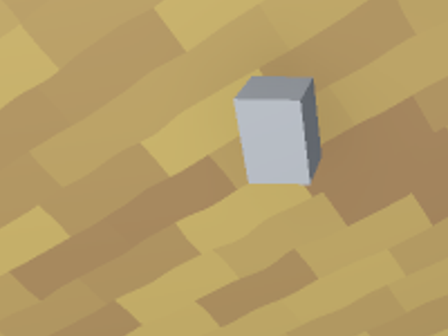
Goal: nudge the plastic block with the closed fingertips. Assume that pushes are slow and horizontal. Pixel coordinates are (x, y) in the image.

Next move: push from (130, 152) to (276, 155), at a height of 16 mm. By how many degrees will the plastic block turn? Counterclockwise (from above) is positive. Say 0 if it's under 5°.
40
